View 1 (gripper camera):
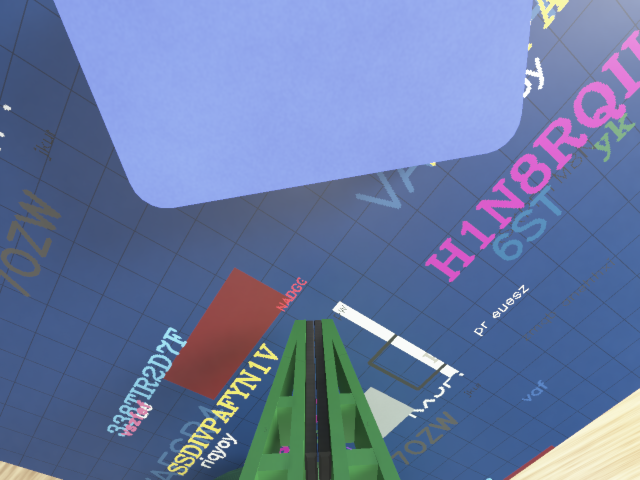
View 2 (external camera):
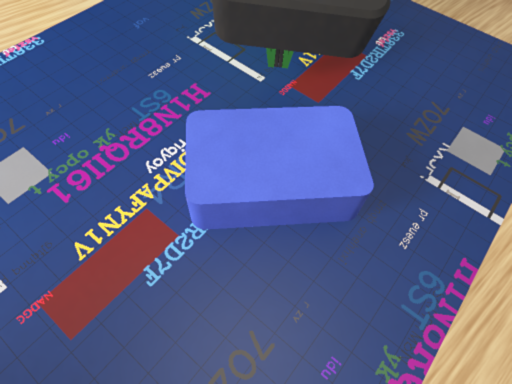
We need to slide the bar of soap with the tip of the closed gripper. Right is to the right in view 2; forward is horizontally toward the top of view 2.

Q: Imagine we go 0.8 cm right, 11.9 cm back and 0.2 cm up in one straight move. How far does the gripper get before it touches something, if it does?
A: About 4.3 cm
